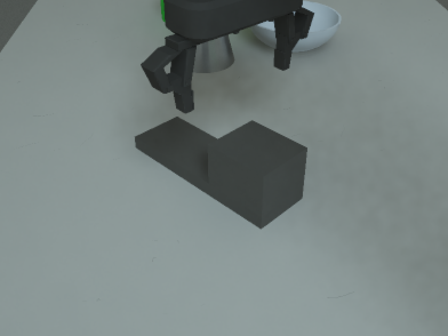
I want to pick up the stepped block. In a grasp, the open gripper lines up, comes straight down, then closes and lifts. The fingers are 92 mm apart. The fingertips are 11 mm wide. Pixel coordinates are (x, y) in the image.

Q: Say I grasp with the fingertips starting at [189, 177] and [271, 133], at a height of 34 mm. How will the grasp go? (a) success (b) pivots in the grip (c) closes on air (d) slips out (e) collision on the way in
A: a
